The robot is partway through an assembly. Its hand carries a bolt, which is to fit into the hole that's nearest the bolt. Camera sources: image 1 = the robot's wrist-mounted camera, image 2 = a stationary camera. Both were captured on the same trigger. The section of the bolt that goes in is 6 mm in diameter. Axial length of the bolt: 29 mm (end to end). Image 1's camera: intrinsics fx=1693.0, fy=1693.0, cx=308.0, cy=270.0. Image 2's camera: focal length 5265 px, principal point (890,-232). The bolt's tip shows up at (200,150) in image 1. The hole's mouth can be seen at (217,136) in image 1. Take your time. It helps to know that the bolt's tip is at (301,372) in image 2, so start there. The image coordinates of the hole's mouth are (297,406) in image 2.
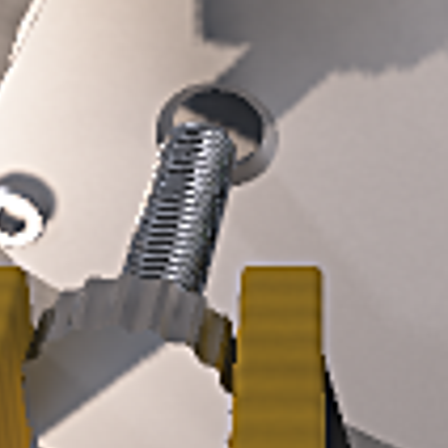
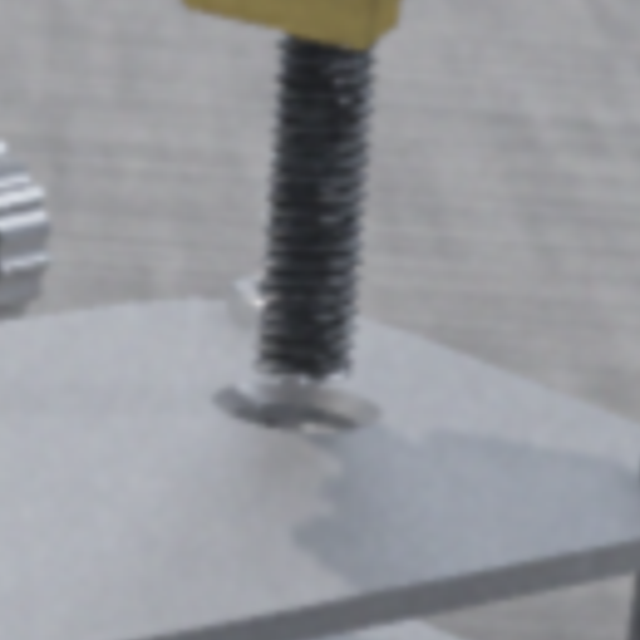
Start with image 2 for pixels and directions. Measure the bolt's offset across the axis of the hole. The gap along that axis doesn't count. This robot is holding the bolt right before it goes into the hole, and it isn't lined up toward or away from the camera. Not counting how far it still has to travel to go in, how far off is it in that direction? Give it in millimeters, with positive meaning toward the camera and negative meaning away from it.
-1.2 mm
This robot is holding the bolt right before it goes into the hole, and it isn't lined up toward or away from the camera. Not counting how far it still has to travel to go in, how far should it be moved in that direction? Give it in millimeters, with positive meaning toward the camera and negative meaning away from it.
+1.2 mm
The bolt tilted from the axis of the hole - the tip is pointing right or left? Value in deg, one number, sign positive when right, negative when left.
+1.8
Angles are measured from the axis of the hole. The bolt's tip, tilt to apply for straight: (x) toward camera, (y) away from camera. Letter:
y
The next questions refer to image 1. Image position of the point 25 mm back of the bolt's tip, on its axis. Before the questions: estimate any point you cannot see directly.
(139,366)
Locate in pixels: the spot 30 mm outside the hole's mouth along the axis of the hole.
(170,382)
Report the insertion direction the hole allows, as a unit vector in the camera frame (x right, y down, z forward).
[0.05, -0.59, 0.81]
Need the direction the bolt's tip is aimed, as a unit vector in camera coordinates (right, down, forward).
[0.11, -0.62, 0.77]
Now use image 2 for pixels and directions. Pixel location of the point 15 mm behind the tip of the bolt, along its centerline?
(322,110)
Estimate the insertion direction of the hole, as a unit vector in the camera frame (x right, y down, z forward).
[-0.12, 0.98, 0.16]
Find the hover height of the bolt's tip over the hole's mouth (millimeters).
1.7 mm
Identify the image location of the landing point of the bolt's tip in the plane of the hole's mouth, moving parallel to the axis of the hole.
(298,400)
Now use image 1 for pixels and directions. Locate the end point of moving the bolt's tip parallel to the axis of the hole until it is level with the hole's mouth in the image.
(202,139)
